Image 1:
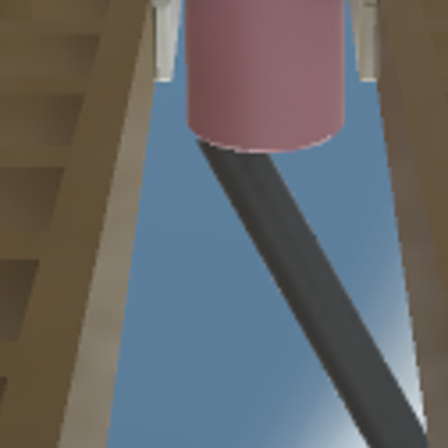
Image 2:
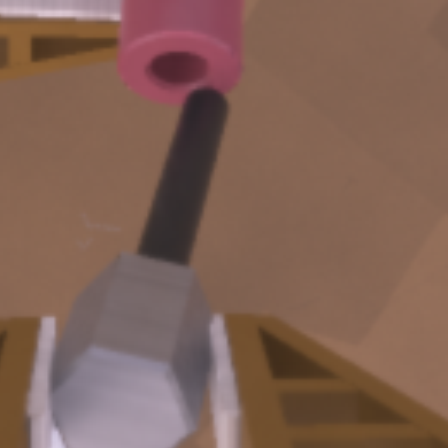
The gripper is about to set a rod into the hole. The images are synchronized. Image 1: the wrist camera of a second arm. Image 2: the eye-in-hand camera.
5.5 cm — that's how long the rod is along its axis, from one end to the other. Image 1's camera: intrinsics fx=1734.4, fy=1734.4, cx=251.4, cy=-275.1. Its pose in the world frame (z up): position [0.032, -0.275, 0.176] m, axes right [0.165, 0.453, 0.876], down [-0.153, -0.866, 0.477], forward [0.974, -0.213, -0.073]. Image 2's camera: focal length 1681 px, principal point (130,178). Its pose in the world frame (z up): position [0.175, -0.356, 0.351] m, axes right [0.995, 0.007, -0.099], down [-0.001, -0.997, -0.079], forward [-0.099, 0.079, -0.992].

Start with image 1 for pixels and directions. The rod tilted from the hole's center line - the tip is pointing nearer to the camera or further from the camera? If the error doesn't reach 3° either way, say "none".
further
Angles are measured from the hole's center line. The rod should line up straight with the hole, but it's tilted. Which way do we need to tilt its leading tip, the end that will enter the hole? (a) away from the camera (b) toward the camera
b
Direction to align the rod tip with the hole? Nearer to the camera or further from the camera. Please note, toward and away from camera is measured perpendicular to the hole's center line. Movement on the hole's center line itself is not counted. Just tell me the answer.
nearer
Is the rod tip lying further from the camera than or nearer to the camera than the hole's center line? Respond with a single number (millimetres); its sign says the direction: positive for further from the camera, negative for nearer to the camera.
3
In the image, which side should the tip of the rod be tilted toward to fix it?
Right
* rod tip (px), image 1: (221,127)
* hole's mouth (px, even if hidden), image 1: (266,123)
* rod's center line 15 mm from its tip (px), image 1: (311,287)
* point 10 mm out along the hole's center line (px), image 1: (266,240)
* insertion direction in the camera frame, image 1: [-0.01, -0.99, -0.15]
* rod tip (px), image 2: (206,108)
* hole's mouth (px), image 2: (179,71)
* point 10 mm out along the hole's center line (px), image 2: (175,154)
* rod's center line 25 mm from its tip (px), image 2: (172,224)
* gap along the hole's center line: 2 mm
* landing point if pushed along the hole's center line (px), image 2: (206,95)
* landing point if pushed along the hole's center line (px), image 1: (221,108)
